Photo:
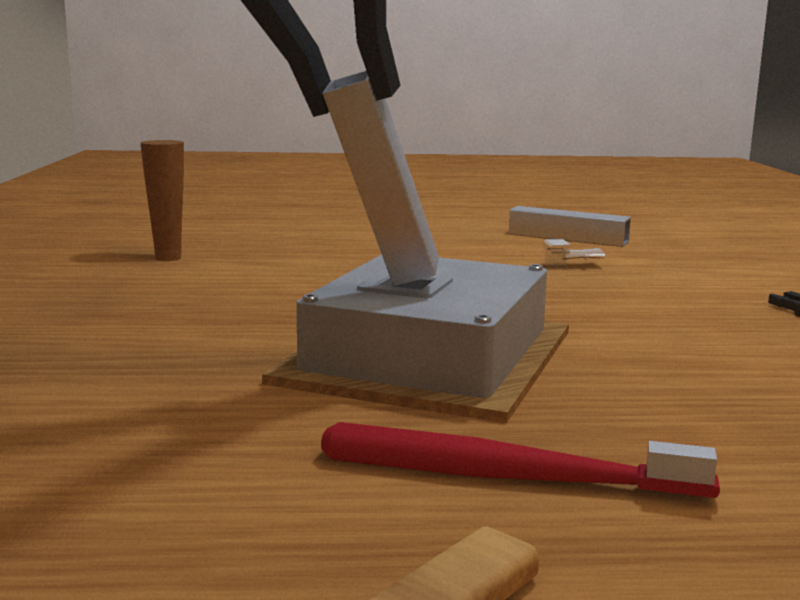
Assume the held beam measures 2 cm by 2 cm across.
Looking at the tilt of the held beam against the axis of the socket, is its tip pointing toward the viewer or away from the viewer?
away
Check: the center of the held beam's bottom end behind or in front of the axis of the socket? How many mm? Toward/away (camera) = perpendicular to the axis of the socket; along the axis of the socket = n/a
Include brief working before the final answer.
Tip at (416, 270), socket at (406, 281)
Gap along the axis ≈ 7.8 mm
Pushed straight in, it lands at (415, 287)
Its miss has a component of 6.3 px toward the viewer
Scale that way ≈ 0.55 px/mm
Offset = 6.3 / 0.55 = 11.5 mm
Answer: 11.5 mm in front
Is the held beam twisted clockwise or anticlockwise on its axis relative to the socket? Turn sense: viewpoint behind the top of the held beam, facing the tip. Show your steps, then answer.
Across its tip, its midline runs from (395, 275) to (437, 265)
Matched to the socket, that would run from (396, 273) to (436, 267)
So it's rolled about 12° anticlockwise
Answer: anticlockwise
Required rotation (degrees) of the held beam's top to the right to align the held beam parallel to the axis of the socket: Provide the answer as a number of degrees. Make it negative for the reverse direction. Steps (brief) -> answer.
Tip at (416, 270)
50 mm back along its center line: (380, 168)
If it were straight, that would be at (418, 158)
The difference has a component of 38.0 px to the left
At about 2.34 px/mm, that's 38.0 / 2.34 = 16.2 mm
Its top leans asin(16.2 / 50) = 19° that way, so its tip points to the right
Answer: 19
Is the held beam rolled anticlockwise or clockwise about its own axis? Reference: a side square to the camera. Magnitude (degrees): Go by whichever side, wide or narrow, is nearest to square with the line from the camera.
14° clockwise
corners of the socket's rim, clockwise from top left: (376, 283), (393, 273), (434, 278), (419, 288)
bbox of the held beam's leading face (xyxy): [392, 255, 439, 286]
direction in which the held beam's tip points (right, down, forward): [0.31, 0.85, 0.42]
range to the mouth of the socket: 42.7 cm
